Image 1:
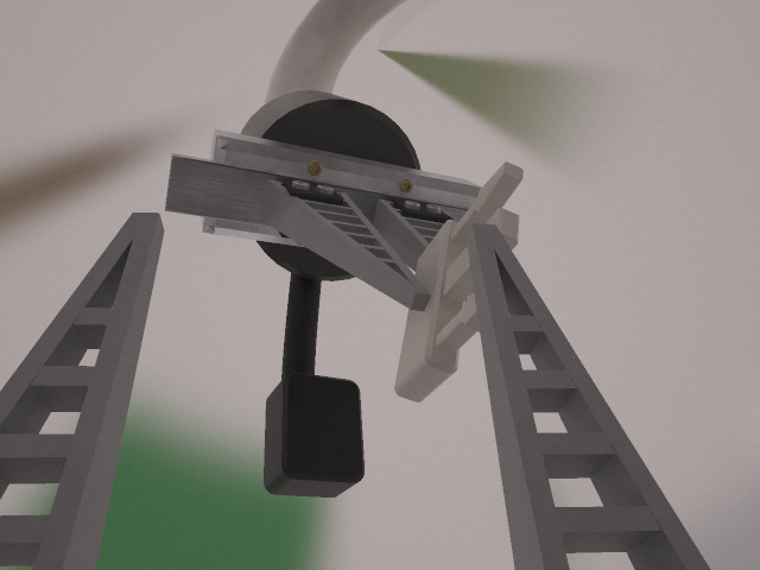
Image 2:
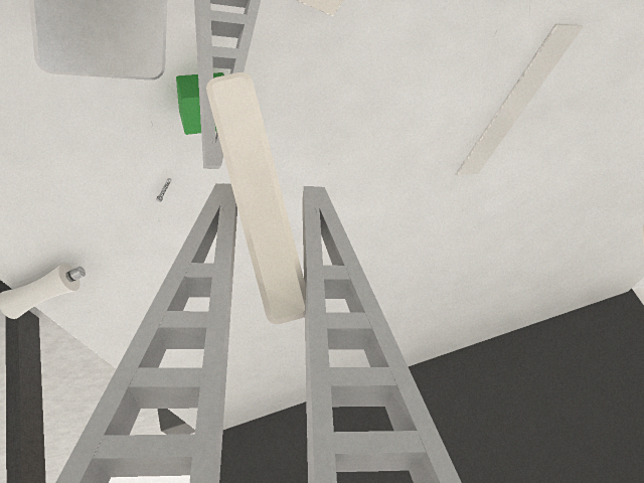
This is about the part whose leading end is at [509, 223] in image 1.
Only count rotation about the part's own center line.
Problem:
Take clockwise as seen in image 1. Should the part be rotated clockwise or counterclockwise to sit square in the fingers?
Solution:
Counterclockwise
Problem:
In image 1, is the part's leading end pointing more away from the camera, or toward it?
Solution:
Toward
